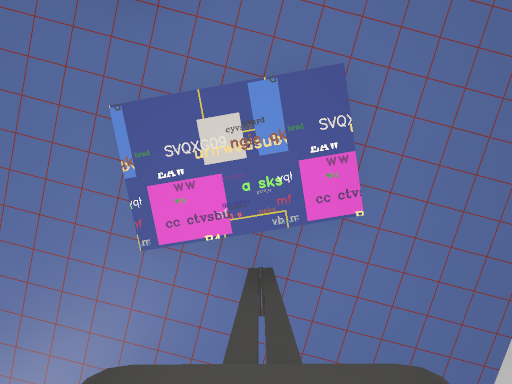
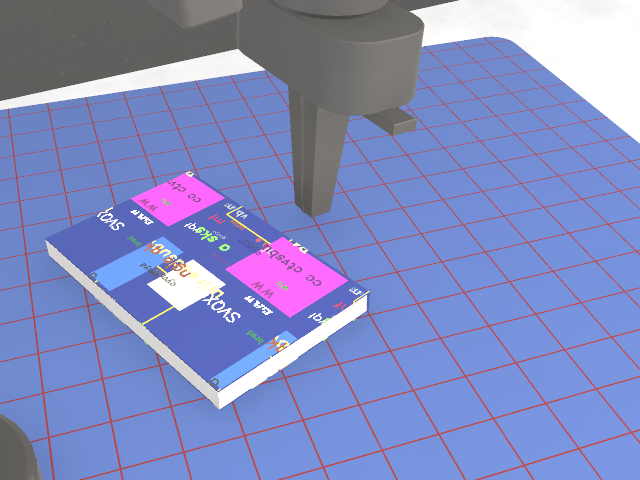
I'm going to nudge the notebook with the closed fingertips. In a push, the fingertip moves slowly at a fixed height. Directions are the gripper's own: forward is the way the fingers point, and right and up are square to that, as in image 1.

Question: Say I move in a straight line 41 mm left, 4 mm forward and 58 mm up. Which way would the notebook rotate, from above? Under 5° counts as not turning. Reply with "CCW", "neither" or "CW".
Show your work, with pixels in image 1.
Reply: The push goes from (260, 275) to (198, 192).
In image 1, it goes mostly up.
The center of mass is at (238, 161).
The push's line passes left of the center of mass.
Pushing up, left of the center of mass, turns it clockwise.
Answer: CW

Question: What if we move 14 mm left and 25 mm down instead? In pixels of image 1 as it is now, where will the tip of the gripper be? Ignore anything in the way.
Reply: (241, 309)
